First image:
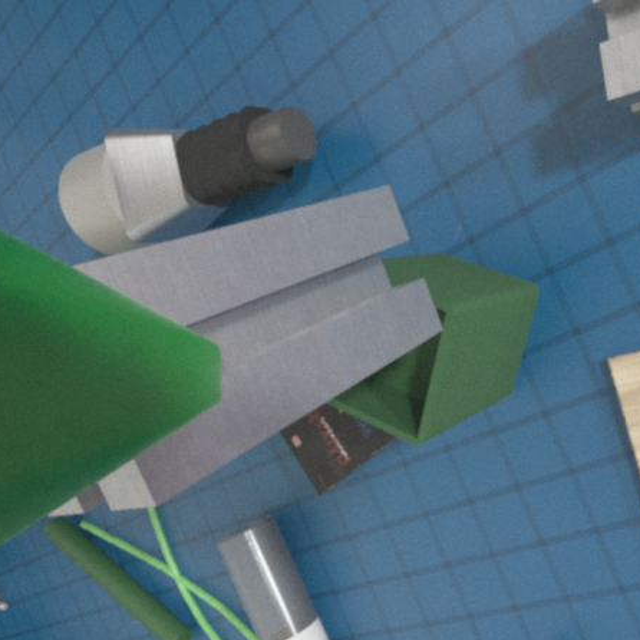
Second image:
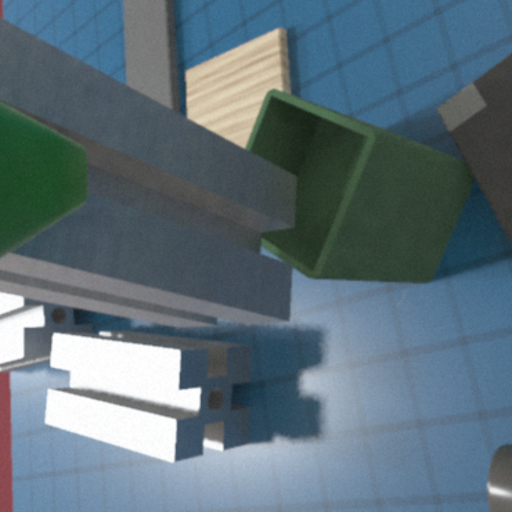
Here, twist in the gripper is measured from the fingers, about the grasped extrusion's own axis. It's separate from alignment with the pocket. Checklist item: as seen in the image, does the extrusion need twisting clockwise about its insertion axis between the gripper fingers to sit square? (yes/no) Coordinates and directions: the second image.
Yes

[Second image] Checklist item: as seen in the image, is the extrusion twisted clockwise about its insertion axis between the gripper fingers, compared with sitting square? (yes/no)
No

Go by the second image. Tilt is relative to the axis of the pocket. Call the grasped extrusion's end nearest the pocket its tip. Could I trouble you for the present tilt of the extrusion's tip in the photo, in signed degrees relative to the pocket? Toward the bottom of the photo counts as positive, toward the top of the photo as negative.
+9.9°

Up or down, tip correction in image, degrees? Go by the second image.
Up 9.9°

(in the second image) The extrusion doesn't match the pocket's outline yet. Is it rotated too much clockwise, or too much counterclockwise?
It's rotated too much counterclockwise.

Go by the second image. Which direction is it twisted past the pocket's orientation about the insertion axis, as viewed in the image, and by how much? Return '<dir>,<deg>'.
counterclockwise,32.2

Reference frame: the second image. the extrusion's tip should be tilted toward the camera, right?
yes

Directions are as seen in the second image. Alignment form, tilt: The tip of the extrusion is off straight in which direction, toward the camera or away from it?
The tip is off straight by 2.1° away from the camera.

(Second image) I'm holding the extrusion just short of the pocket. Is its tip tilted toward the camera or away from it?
Away from the camera.

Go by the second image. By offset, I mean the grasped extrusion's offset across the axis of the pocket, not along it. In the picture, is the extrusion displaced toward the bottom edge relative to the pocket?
Yes

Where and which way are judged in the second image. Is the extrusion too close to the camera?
No.

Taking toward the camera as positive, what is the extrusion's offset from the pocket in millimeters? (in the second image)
-4.3 mm
